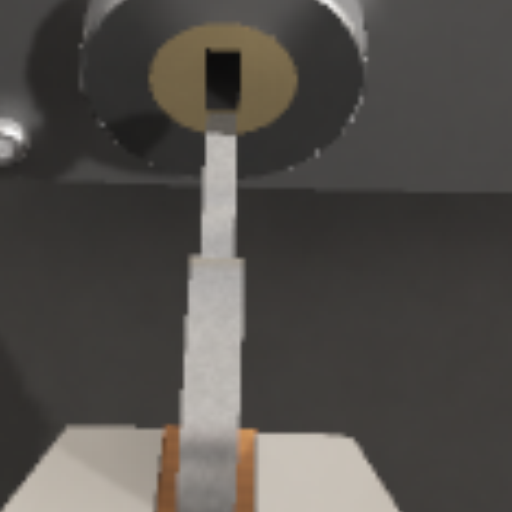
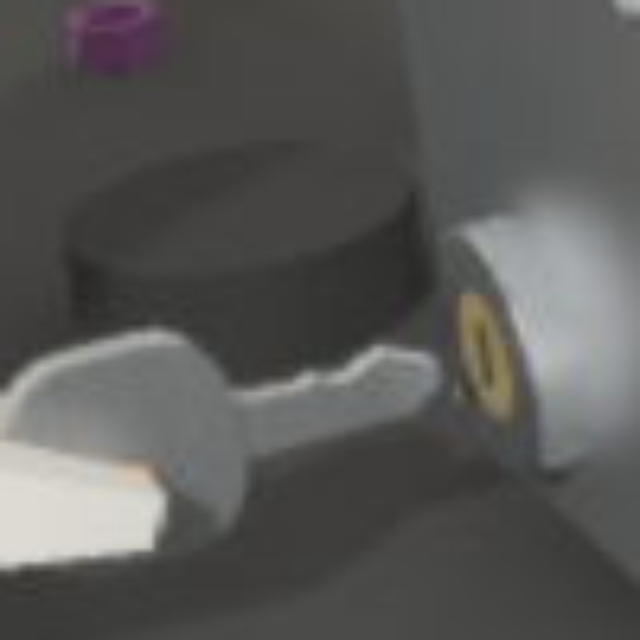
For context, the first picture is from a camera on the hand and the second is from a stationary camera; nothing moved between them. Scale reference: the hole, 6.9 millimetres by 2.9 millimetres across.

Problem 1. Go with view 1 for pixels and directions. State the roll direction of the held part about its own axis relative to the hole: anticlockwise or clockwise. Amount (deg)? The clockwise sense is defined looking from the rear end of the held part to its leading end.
0°
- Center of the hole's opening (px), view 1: (223, 80)
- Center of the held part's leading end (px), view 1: (221, 121)
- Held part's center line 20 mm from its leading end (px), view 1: (215, 311)
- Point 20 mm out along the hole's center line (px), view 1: (217, 258)
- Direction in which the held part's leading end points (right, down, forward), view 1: [0.10, -0.63, 0.77]
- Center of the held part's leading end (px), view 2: (434, 368)
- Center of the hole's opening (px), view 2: (485, 355)
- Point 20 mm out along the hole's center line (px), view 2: (288, 410)
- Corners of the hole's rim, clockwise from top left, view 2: (474, 316), (486, 326), (496, 393), (484, 383)
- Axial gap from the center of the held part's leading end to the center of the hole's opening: 5.2 mm
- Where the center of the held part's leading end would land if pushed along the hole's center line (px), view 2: (485, 353)
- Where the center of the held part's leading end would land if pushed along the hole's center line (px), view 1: (223, 79)
